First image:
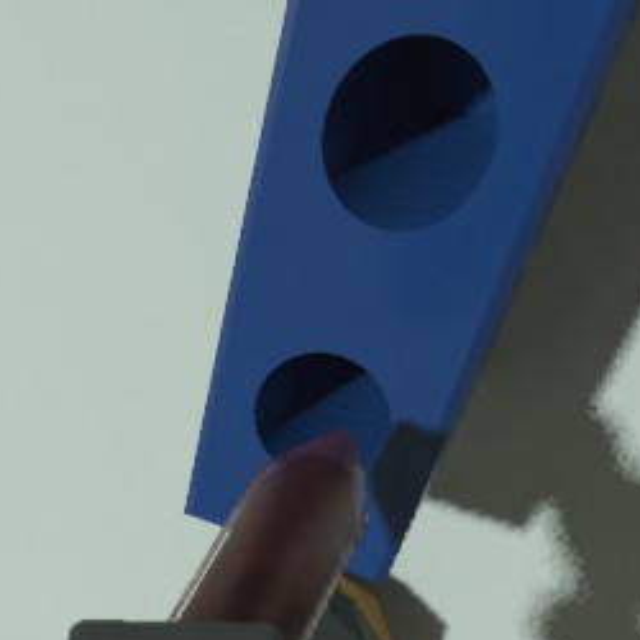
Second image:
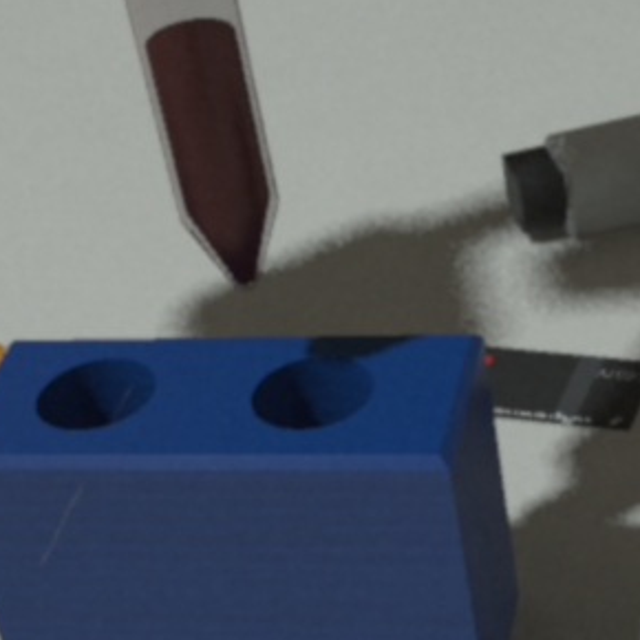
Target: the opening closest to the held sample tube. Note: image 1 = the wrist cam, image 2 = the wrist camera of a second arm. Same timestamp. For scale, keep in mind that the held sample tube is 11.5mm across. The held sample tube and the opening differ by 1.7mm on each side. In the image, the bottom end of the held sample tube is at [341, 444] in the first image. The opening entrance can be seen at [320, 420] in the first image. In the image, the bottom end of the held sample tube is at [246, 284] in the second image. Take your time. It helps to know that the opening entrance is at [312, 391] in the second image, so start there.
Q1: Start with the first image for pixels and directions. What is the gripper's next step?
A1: Move the held sample tube 3.1 mm left and 7.4 mm away from the camera. Then push it straight in.
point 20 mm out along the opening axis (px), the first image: [256, 533]
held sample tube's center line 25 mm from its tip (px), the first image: [249, 609]
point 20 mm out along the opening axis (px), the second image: [281, 246]
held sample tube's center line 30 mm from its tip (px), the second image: [192, 46]
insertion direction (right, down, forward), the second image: [0.12, 0.77, 0.63]
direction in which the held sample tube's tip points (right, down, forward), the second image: [0.12, 0.77, 0.63]
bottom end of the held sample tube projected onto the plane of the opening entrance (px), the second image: [266, 370]
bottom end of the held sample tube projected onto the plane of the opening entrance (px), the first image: [379, 375]
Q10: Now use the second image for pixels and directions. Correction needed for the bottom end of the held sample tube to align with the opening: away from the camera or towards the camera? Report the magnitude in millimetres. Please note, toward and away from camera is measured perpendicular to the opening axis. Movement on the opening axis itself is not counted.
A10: towards, 6.5 mm
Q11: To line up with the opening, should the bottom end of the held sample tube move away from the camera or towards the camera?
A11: towards
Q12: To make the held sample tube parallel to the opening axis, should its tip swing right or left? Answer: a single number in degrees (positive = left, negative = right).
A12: 0
